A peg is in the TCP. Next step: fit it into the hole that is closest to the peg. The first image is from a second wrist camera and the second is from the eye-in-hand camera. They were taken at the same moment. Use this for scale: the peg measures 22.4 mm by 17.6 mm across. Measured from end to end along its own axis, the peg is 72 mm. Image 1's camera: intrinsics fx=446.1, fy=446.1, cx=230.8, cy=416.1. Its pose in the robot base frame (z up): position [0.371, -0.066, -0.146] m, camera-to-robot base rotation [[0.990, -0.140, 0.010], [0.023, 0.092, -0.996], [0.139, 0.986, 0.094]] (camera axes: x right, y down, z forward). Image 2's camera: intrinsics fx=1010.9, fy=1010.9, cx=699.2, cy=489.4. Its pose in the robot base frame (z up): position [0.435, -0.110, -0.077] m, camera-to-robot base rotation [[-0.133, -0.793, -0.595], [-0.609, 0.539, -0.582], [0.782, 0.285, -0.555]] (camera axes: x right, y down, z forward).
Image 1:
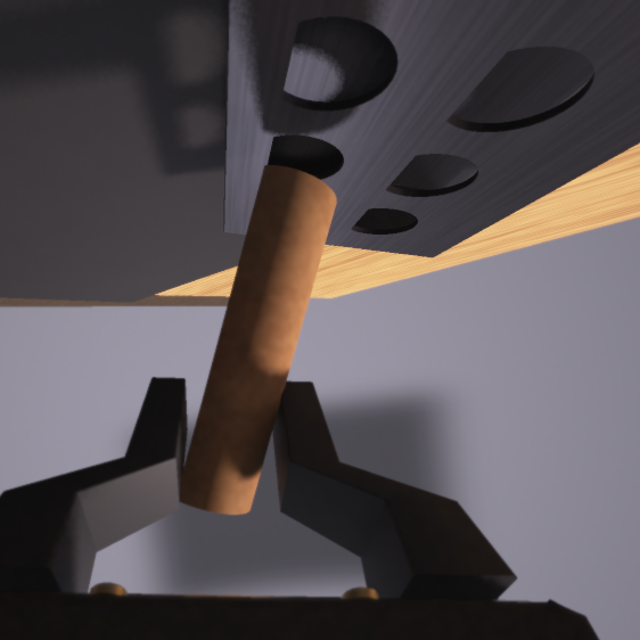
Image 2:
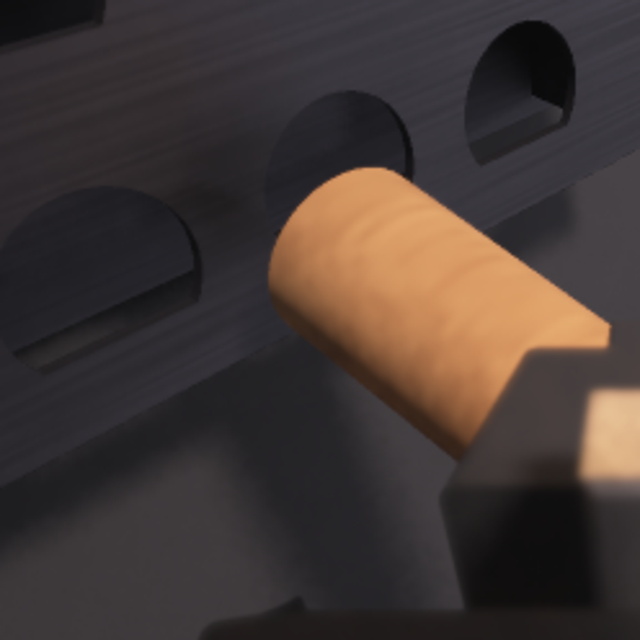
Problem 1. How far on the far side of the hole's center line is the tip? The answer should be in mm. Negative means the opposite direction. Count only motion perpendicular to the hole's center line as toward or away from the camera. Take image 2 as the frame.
-4

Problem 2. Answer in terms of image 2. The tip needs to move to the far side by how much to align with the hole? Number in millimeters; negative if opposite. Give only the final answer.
4

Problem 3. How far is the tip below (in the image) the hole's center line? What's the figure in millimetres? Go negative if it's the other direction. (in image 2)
7

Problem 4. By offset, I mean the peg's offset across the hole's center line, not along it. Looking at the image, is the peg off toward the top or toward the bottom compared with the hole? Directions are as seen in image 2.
It's off toward the bottom of the image.

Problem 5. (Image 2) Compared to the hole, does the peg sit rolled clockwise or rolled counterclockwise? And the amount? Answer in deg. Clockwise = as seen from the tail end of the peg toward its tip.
0 deg

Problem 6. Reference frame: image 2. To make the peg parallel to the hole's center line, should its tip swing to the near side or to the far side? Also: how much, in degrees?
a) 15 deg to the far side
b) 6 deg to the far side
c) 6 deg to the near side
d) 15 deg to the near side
b

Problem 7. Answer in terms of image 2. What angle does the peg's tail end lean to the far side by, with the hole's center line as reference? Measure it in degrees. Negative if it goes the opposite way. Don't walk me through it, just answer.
6
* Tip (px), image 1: [287, 192]
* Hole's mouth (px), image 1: [295, 160]
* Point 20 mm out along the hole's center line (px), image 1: [285, 245]
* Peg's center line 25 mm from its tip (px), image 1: [258, 301]
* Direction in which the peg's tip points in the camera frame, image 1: [0.26, -0.96, -0.08]
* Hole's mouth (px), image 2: [344, 182]
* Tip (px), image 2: [349, 253]
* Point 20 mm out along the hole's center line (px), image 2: [452, 241]
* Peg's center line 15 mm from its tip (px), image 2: [436, 320]
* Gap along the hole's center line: 11 mm
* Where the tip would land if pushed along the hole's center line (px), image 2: [291, 220]
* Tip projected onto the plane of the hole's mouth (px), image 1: [293, 141]
